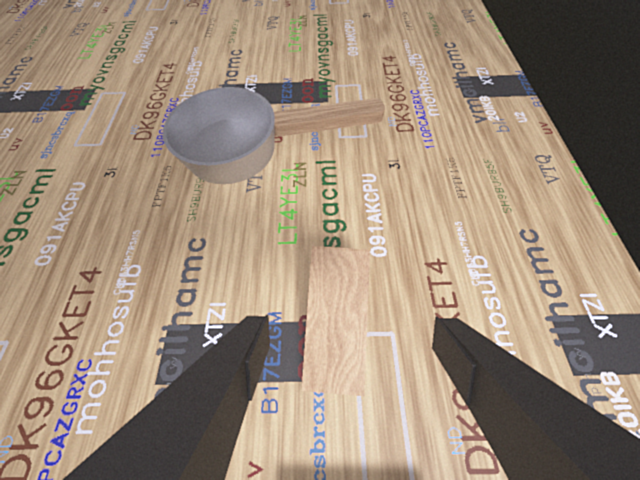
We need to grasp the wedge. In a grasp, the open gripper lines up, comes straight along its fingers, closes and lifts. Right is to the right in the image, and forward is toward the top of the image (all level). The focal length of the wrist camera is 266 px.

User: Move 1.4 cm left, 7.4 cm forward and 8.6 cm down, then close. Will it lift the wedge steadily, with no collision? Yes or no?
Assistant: No

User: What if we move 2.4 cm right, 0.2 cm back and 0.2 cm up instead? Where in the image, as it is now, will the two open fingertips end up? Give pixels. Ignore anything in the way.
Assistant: (326, 334) and (495, 336)

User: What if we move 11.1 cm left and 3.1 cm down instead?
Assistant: (71, 339) and (196, 340)
